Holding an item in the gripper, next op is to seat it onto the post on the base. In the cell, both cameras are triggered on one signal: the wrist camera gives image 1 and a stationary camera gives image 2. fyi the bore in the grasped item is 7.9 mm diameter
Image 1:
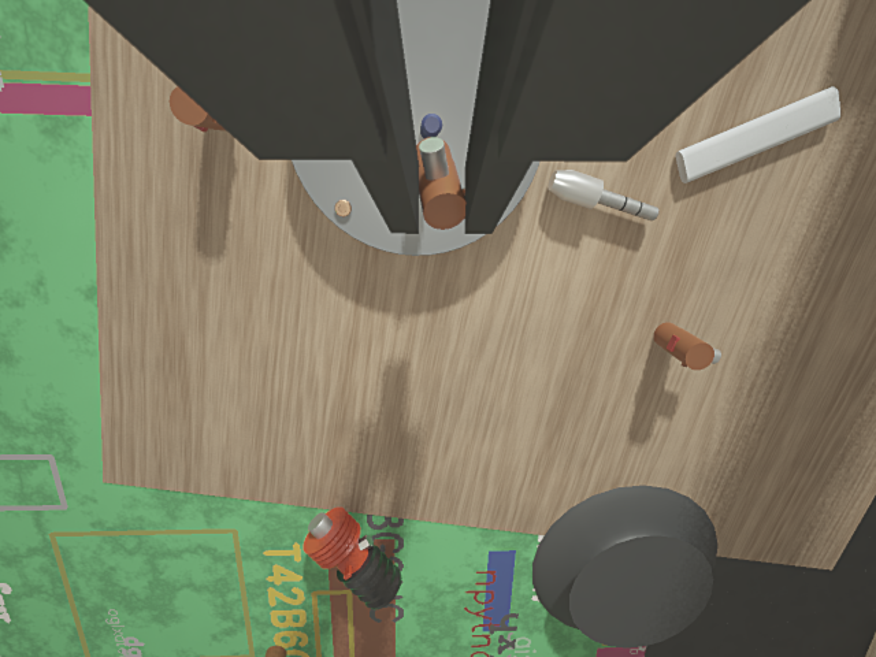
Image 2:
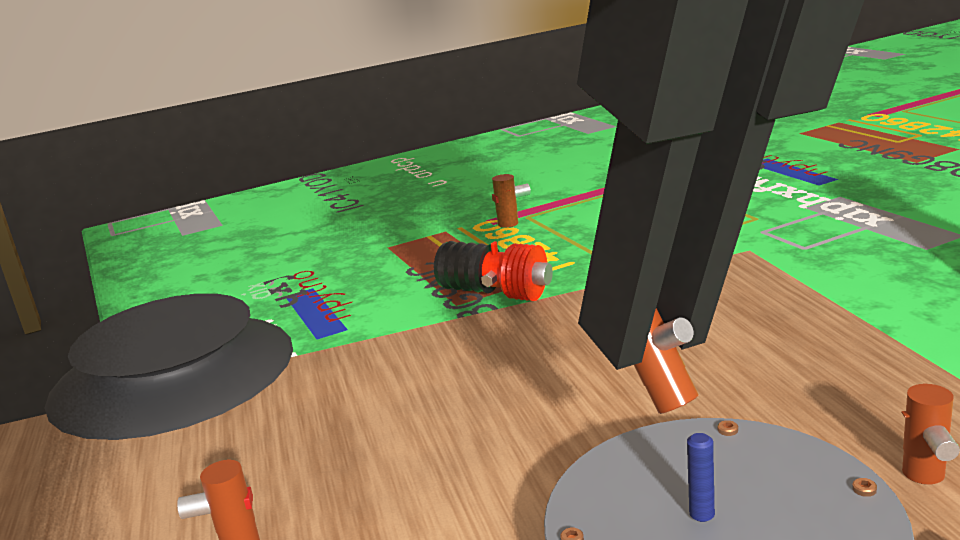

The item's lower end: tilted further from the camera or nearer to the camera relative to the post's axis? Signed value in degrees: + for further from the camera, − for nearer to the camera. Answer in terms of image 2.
-24
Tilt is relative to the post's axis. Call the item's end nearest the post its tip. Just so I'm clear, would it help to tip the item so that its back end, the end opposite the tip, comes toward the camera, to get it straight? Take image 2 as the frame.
Yes
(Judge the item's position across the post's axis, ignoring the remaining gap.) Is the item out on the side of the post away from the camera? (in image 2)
Yes
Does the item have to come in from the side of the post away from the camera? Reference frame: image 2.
Yes
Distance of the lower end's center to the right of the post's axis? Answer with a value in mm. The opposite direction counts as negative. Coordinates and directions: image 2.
-5.5
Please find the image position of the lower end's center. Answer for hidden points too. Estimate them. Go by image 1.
[431, 154]
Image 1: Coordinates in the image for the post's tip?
[432, 124]
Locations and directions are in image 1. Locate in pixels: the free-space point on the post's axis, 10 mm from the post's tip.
[433, 122]
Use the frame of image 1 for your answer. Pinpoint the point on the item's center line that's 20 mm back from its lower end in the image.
[440, 191]
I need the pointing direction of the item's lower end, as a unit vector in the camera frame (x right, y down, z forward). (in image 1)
[-0.15, -0.78, 0.60]
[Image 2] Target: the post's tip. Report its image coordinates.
[699, 437]
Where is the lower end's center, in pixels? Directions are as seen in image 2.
[678, 404]
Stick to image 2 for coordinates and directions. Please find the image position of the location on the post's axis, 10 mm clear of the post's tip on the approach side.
[699, 407]
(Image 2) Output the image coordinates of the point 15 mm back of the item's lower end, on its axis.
[655, 357]
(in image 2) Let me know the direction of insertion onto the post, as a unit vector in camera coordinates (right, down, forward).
[0.12, 0.91, 0.39]
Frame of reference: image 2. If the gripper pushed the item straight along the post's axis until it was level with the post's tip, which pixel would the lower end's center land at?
[679, 422]
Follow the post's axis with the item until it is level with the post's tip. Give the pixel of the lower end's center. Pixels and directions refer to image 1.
[430, 155]
